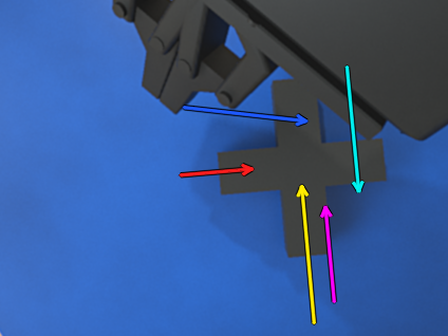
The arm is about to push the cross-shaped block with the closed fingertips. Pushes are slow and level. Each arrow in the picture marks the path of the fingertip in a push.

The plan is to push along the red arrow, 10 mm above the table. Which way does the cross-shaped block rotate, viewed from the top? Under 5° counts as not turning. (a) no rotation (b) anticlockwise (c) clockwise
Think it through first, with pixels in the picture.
The push goes from [181, 175] to [251, 169].
In the picture, it goes mostly right.
The center of mass is at [299, 165].
The push's line passes through the center of mass.
Pushing right, through the center of mass, slides it with almost no turn.
Answer: a
